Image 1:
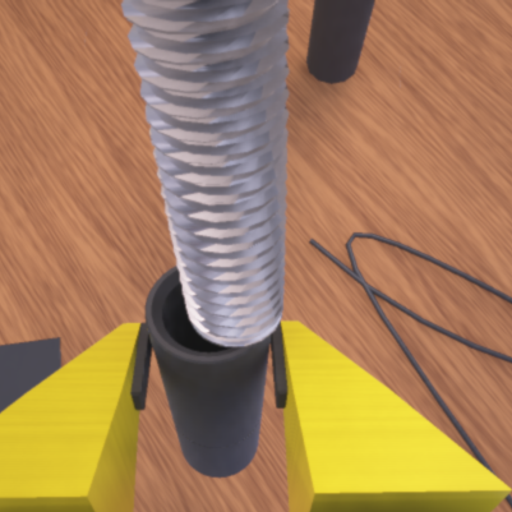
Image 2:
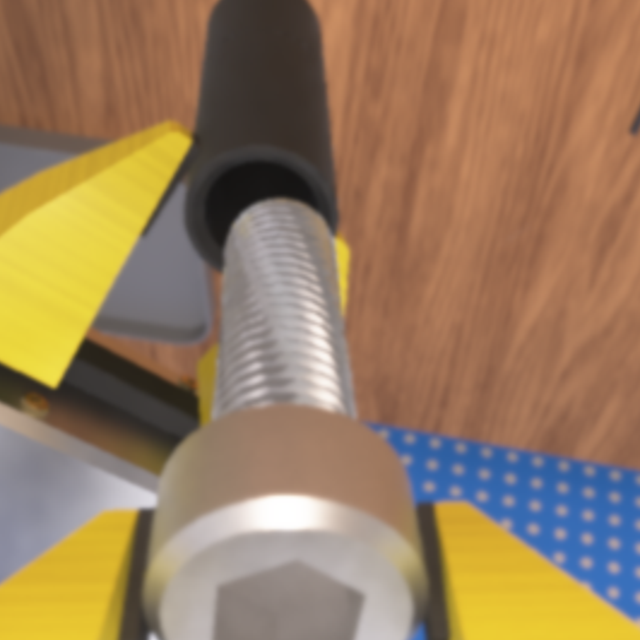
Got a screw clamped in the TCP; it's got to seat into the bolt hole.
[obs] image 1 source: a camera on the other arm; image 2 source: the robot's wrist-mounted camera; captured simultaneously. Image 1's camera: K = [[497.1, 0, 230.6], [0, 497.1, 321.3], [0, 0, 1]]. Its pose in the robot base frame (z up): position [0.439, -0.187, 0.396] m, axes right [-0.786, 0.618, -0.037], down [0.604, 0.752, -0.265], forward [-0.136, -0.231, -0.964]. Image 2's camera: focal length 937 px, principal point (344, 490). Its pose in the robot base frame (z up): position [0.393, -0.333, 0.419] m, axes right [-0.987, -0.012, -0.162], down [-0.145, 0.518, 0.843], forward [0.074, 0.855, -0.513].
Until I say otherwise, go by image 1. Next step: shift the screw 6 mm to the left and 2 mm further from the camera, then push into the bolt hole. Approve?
No. Tilt the screw's rear end 3° to the right and 5° nearer to the camera, pivoting on its leading end. Then make that move, and push it straight in.
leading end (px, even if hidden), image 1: (236, 310)
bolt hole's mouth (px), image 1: (209, 305)
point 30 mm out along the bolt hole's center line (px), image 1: (201, 200)
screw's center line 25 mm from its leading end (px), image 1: (227, 216)
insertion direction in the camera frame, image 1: [0.01, 0.54, 0.84]
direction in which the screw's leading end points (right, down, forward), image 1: [0.07, 0.61, 0.79]
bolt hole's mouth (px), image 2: (261, 220)
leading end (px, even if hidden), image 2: (281, 249)
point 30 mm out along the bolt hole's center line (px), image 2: (260, 321)
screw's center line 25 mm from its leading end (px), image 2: (282, 318)
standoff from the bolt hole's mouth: 1 mm
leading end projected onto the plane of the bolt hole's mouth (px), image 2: (281, 245)
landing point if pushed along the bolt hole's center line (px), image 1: (236, 313)
